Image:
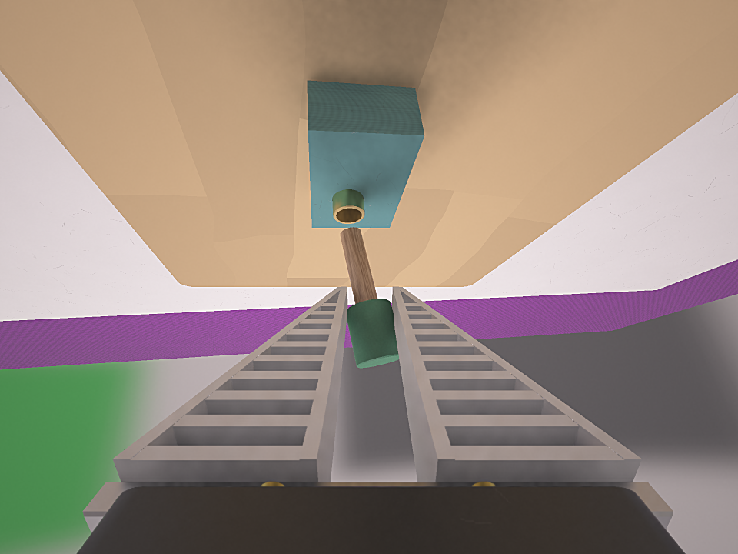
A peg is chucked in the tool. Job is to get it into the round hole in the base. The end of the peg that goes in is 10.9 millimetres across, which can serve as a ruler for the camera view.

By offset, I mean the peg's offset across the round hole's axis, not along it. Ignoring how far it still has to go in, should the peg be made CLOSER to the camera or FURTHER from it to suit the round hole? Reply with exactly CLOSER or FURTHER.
FURTHER
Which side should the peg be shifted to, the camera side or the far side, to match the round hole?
The far side, 3.2 mm.
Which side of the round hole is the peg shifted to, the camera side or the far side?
The camera side, 3.2 mm.
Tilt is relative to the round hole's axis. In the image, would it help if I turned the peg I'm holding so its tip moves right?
Yes
